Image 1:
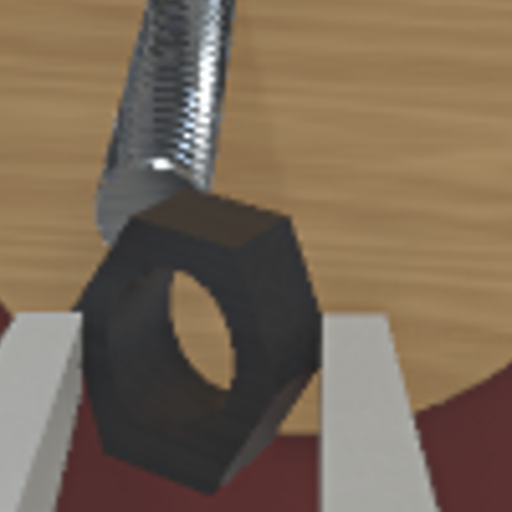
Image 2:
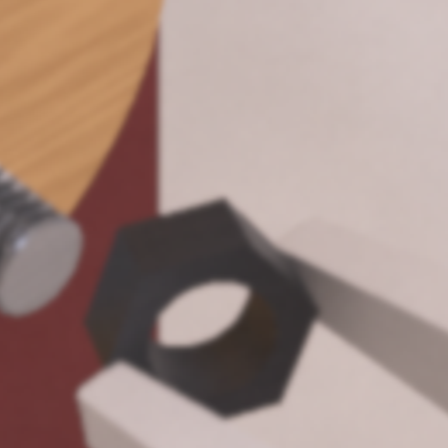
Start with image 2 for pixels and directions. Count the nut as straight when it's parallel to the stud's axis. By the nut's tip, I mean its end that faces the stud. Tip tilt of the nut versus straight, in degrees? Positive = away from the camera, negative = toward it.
+29.7°
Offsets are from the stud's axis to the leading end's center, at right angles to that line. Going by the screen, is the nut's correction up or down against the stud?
The correction is down on the screen.
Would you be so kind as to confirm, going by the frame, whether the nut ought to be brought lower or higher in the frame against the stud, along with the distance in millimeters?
Lower, 7.4 mm
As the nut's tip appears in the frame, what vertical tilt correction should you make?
Tip tilted down
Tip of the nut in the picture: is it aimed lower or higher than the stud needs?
higher
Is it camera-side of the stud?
No.
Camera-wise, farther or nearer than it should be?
Farther
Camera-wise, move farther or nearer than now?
Nearer
